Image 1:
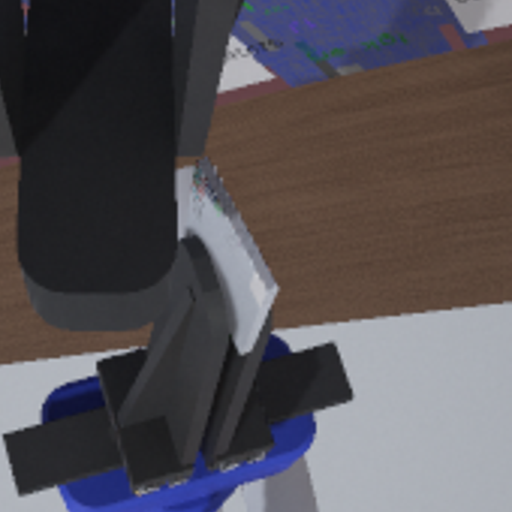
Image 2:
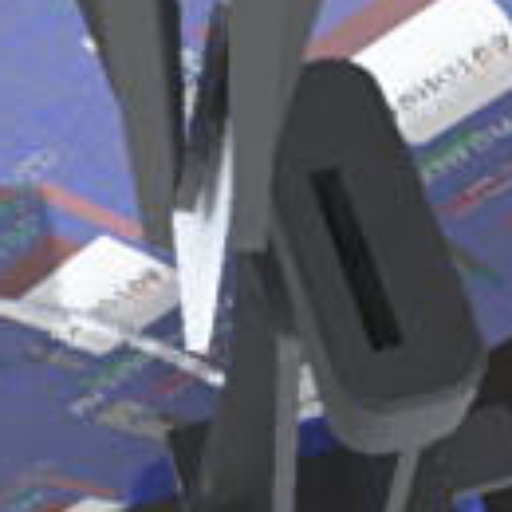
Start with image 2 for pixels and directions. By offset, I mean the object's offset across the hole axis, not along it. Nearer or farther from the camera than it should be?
nearer
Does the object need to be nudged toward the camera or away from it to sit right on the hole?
Away from it
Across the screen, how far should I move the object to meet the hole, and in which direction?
17 mm to the right
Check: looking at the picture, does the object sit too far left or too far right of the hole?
Too far left
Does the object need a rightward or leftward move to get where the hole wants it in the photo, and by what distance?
Rightward, 17 mm
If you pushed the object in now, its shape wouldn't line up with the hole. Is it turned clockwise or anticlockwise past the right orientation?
It's turned clockwise past it.
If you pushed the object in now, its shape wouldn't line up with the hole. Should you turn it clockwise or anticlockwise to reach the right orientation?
Turn it anticlockwise.
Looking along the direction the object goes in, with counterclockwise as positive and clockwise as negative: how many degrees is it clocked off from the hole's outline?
-24.3°
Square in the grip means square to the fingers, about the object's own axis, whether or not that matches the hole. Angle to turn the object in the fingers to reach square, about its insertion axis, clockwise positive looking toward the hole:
-8.1°
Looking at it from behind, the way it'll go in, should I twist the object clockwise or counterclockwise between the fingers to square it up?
counterclockwise
